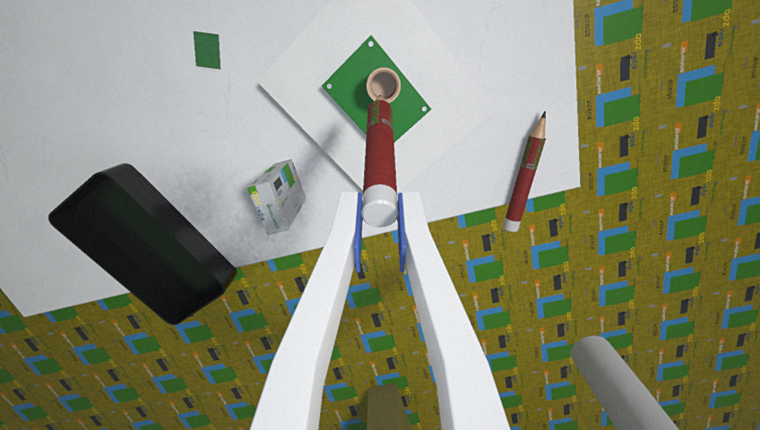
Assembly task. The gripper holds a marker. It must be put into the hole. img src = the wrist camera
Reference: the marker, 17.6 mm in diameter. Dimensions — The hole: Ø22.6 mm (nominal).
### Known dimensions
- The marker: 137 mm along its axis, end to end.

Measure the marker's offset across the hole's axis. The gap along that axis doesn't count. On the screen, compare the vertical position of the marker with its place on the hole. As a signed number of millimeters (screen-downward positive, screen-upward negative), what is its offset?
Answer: +5.7 mm

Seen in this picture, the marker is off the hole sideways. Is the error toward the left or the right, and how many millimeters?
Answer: Toward the left, 3.1 mm

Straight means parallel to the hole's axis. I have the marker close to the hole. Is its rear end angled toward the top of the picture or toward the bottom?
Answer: Bottom

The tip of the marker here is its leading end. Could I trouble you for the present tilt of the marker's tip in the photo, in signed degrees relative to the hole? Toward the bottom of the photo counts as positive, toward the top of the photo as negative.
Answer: -19.4°

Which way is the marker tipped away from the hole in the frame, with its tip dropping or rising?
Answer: rising
